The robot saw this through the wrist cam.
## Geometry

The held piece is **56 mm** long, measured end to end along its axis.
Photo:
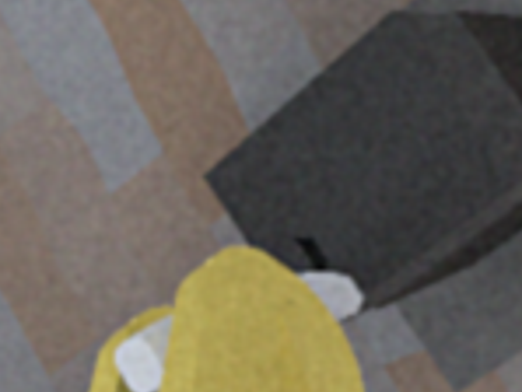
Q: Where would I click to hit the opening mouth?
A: (313, 253)

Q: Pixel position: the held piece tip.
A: (350, 290)

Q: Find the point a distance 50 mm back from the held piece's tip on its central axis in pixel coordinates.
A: (171, 355)

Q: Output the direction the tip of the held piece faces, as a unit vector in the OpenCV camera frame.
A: [0.40, -0.12, 0.91]

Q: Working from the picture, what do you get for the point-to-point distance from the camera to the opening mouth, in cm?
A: 17.1 cm

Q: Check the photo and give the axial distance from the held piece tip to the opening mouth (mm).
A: 3 mm

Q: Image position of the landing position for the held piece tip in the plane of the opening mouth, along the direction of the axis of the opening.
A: (358, 287)

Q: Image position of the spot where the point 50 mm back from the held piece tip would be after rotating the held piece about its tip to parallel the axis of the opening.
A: (143, 375)

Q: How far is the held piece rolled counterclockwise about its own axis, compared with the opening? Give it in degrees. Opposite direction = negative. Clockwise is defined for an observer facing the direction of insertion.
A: -1

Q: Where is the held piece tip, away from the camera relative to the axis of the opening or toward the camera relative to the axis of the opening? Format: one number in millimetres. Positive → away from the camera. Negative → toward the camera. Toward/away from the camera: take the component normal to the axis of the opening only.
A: -5

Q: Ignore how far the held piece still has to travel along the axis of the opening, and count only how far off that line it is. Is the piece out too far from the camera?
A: No

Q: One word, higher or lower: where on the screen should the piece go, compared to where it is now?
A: higher

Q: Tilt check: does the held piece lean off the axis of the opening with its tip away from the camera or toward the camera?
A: Away

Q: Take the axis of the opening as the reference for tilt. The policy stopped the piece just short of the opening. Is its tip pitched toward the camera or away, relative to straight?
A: Its tip is pitched away from the camera.

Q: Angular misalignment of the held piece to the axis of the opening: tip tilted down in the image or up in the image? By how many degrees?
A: Down, 1°

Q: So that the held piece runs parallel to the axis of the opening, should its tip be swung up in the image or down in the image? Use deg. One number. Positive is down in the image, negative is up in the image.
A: -1

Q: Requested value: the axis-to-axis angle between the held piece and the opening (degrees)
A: 4°
